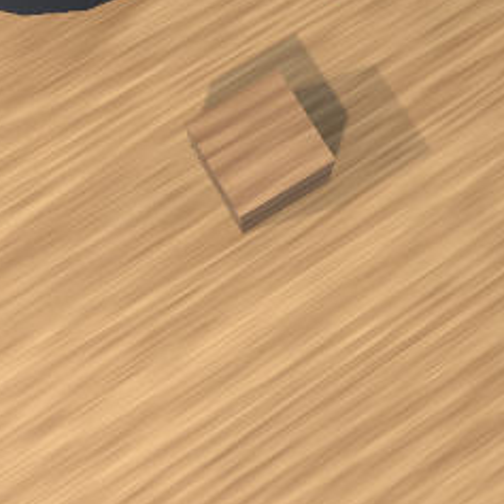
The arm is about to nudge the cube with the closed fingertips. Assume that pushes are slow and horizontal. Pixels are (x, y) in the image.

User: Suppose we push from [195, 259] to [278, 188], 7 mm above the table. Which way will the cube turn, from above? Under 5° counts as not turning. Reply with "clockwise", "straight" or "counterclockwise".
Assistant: counterclockwise
